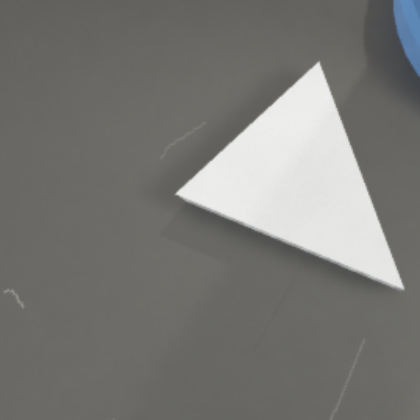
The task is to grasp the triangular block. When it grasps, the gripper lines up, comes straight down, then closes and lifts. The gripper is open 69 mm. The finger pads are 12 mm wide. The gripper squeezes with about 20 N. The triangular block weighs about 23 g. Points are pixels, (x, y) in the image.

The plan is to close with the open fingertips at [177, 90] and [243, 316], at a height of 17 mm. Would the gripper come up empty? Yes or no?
Yes
